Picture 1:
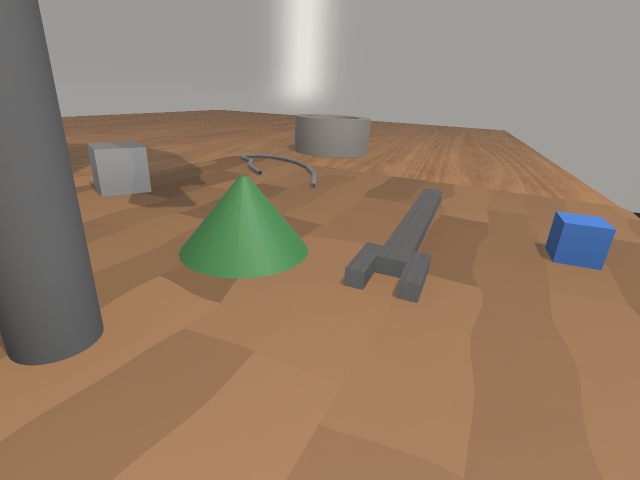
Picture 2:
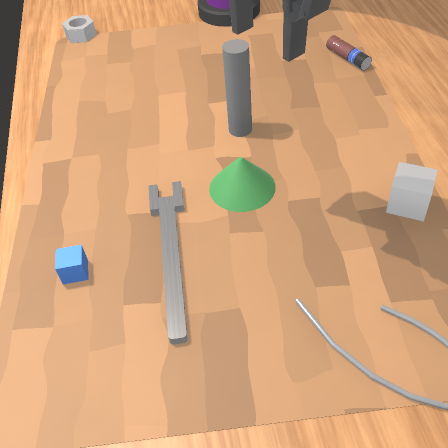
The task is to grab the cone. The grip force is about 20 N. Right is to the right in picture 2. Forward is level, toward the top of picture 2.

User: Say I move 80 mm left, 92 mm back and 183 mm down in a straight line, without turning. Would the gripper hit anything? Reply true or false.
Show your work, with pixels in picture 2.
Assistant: Path of the gripper's tip: (267, 41) to (185, 290)
Height above the table: 172 mm to -11 mm
After 197 mm, a finger hits the wrench at (178, 244).
Answer: true
